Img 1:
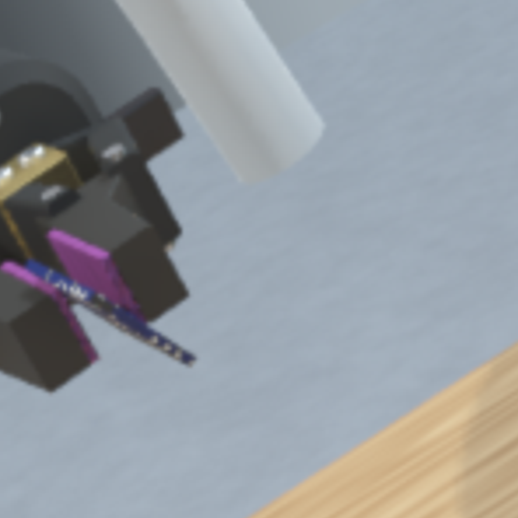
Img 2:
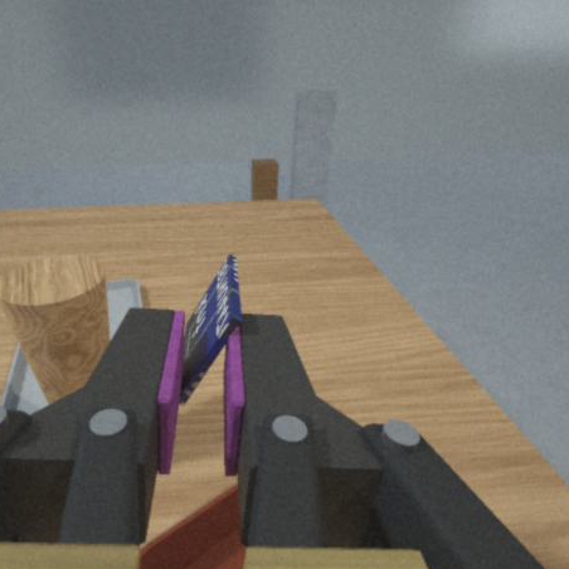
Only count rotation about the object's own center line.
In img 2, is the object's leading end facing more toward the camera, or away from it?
away
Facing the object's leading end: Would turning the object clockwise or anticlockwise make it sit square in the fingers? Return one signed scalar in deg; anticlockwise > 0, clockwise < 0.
-26
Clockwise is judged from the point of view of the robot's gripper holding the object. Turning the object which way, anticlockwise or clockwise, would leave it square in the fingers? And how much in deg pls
26 degrees anticlockwise
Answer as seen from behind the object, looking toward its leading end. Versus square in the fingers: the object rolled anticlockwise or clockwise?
clockwise
